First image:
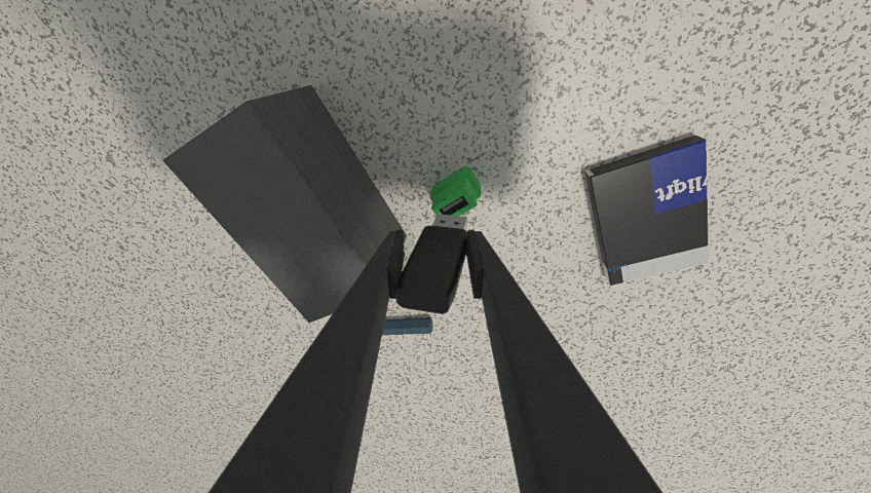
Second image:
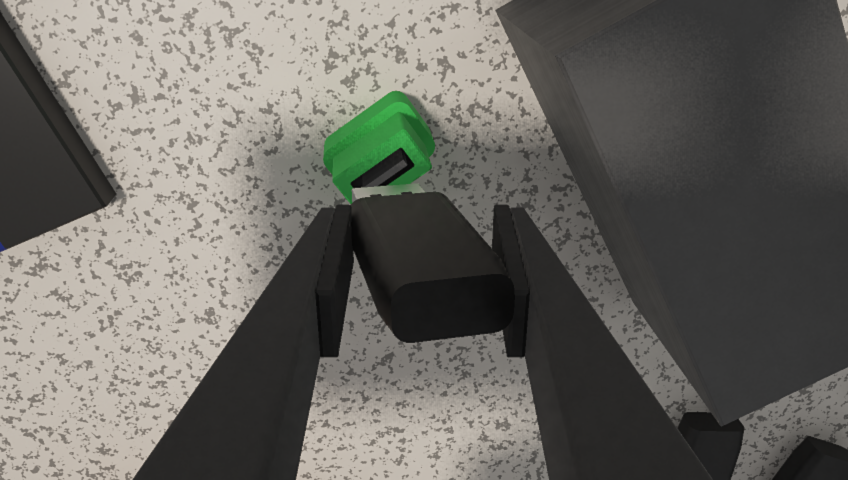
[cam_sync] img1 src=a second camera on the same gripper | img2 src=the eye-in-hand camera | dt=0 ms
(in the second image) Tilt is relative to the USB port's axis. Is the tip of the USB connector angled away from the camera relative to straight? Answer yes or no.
yes
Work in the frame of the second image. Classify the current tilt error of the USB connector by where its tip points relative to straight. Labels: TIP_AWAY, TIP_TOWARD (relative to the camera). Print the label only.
TIP_AWAY
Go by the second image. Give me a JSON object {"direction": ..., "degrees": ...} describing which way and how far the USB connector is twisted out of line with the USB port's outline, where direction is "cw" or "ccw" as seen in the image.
{"direction": "cw", "degrees": 35}
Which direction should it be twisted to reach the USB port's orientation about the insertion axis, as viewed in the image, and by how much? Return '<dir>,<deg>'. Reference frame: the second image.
counterclockwise,35
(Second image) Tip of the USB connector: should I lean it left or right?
Right.
